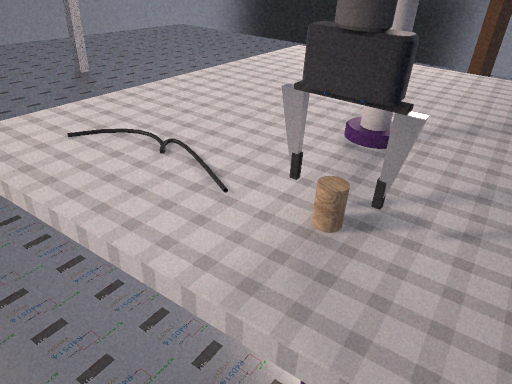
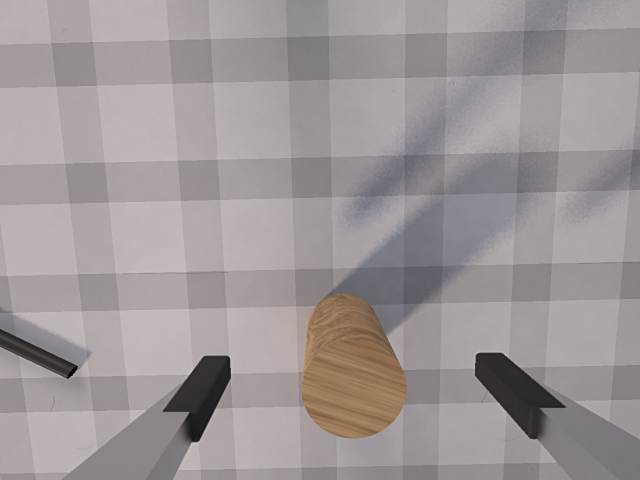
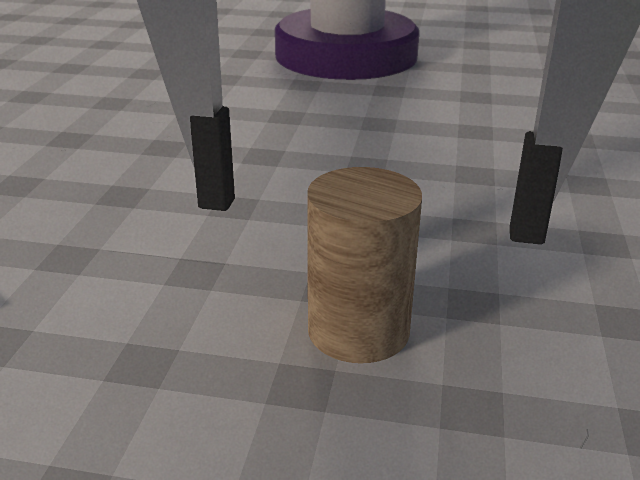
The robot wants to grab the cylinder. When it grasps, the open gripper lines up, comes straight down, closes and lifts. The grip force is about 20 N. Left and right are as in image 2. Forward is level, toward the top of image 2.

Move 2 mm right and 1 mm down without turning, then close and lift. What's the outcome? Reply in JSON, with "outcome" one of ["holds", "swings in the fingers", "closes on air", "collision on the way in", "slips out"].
{"outcome": "holds"}

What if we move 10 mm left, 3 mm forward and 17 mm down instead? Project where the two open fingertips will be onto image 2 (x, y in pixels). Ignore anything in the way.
(216, 336) and (429, 334)

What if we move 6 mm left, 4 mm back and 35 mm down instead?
(238, 337) and (423, 335)

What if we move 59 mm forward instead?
(225, 188) and (485, 185)

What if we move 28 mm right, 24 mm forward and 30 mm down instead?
(315, 276) and (511, 274)

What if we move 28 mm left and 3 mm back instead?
(147, 375) and (389, 372)
